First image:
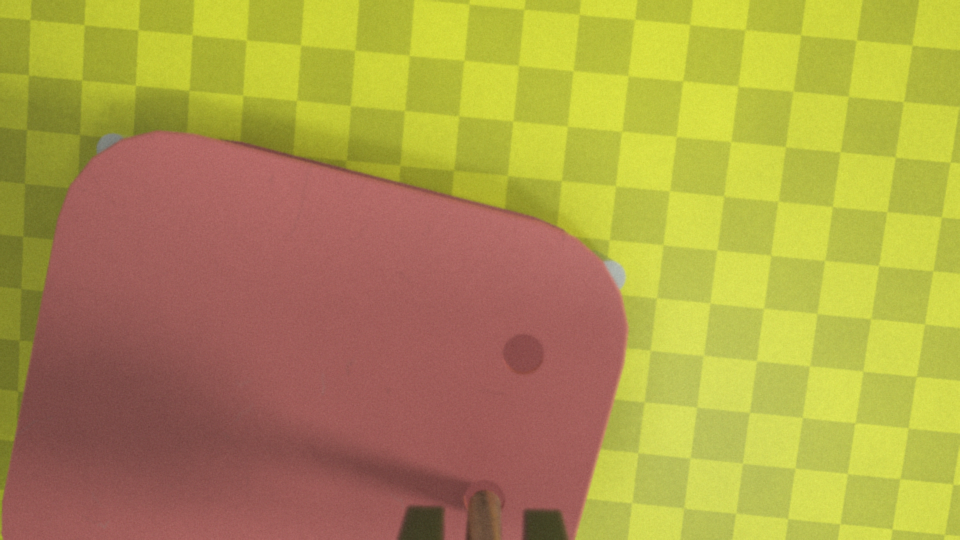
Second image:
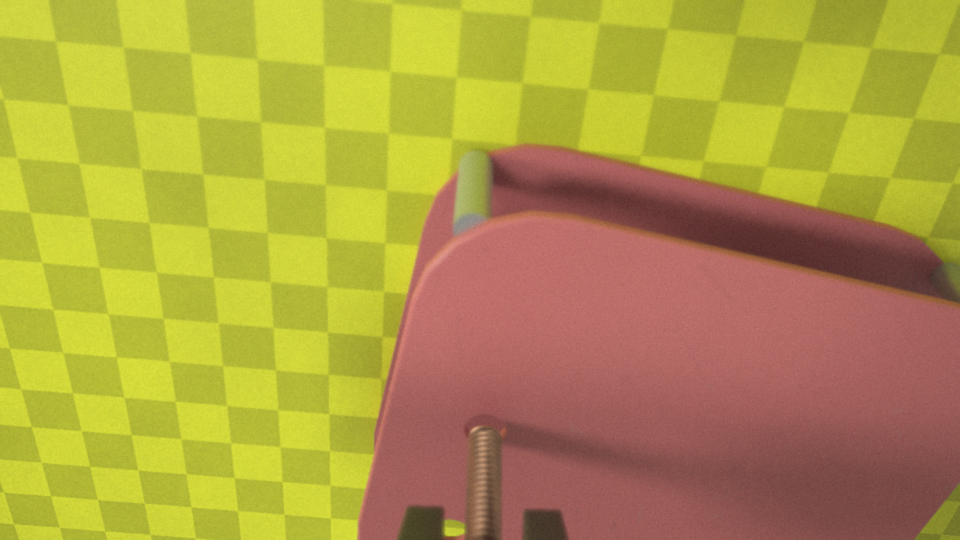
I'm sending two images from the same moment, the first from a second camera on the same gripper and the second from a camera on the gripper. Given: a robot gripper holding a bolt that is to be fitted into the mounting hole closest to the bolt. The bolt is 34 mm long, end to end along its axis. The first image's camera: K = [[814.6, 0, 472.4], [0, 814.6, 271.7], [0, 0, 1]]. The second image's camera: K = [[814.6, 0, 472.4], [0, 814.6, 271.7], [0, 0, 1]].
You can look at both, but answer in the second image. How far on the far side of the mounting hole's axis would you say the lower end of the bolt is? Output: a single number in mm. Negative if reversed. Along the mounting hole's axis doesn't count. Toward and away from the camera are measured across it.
0
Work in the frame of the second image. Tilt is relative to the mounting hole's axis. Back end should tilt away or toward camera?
toward
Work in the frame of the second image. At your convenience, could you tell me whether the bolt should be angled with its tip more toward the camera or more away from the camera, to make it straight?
Away
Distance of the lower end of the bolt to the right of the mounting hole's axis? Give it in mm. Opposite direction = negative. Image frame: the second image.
0
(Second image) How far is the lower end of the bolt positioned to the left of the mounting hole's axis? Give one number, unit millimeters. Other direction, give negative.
0
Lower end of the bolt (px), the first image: [484, 505]
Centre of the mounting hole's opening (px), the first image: [484, 499]
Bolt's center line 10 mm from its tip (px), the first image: [483, 530]
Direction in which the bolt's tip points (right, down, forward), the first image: [0.02, -0.06, 1.00]
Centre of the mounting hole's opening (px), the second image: [485, 430]
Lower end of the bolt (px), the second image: [485, 435]
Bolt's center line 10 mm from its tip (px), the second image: [484, 489]
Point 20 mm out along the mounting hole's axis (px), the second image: [482, 538]
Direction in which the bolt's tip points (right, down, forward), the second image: [0.03, -0.57, 0.82]
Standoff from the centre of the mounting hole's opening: 1 mm
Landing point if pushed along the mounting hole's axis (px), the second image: [485, 428]
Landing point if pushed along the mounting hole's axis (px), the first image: [484, 501]
